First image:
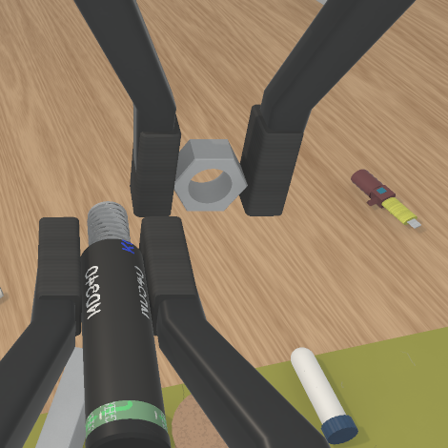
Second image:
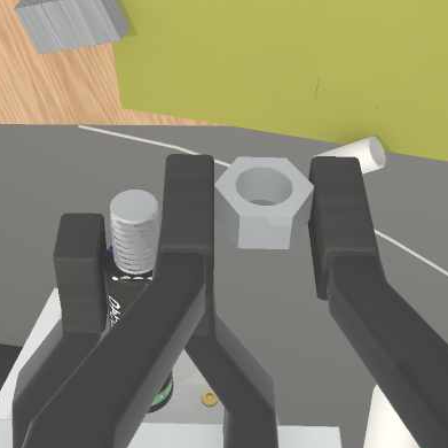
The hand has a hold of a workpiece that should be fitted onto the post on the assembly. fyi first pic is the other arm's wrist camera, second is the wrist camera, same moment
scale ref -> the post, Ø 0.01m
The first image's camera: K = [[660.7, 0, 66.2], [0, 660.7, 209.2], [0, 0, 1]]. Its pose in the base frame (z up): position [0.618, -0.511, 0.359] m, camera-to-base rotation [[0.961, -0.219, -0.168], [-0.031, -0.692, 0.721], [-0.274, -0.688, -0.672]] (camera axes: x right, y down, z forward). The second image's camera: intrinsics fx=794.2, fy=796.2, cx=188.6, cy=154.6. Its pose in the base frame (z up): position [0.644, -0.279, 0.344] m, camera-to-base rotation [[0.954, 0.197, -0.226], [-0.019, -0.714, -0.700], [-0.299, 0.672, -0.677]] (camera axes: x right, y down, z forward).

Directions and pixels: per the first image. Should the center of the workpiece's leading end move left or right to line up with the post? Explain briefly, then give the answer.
Leading end at (209, 186), post at (107, 215)
Gap along the axis ≈ 3.2 mm
Pushed straight on, it lands at (212, 194)
Its miss has a component of 107.4 px right
Scale that way ≈ 4.19 px/mm
Offset = 107.4 / 4.19 = 25.6 mm
So: Left
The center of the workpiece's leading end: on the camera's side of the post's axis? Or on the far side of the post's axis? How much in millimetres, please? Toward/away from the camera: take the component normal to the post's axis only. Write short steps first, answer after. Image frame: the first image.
The first image: leading end at (209, 186), post at (107, 215)
The second image: leading end at (261, 218), post at (133, 204)
Let g be the gap along the axis, d the offset away from the first image's camera, and s the offset to the right in the first image
s ≈ 25.6 mm
In the first image it looks 4.9 mm out along the axis: 0.65 g - 0.76 d + 0.09 s = 4.9
In the second image it looks -4.1 mm out along the axis: 0.72 g + 0.65 d - 0.23 s = -4.1
Solving: g = 3.1 mm, d = -0.7 mm
So: 0.7 mm to the camera's side
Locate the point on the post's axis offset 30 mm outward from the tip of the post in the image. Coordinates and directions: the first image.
(100, 146)
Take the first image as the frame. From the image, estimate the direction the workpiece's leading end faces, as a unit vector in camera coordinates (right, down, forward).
[0.00, 0.64, -0.77]
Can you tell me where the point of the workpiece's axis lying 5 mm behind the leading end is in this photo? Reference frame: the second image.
(262, 199)
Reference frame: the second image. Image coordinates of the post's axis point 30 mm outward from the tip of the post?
(126, 80)
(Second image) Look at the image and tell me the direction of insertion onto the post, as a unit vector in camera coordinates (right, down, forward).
[0.00, 0.76, 0.65]
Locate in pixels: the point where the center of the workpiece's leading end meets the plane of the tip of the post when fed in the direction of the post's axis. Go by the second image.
(259, 230)
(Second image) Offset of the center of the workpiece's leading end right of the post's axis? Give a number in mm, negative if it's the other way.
24.8
